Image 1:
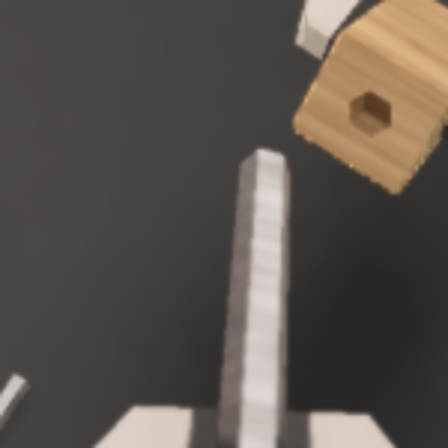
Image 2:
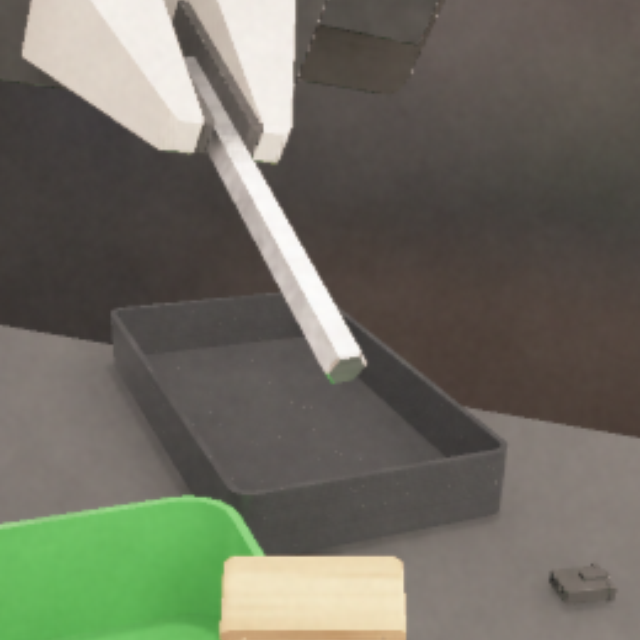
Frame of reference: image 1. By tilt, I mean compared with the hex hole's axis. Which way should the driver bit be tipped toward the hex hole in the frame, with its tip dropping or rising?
dropping
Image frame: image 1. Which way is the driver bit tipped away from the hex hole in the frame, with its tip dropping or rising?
rising
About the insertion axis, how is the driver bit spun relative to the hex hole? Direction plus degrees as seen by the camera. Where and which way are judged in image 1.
CCW 8.9°
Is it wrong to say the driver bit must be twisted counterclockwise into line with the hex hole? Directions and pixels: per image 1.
Yes
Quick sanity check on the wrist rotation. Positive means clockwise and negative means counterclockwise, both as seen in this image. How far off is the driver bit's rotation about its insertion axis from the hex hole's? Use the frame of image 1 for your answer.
-8.9°
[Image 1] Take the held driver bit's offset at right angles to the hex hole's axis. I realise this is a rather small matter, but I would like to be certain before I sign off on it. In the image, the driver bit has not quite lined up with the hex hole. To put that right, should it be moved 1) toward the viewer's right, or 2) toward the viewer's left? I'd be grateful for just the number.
1
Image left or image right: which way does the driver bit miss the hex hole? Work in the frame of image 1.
Image left
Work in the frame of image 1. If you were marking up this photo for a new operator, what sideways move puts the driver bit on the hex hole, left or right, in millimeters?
Right, 2.9 mm
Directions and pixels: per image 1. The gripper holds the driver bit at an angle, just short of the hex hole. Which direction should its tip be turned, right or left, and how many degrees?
Right, 18.8 degrees
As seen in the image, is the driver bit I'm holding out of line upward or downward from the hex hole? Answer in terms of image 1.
upward
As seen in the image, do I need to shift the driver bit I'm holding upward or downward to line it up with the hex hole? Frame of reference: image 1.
downward
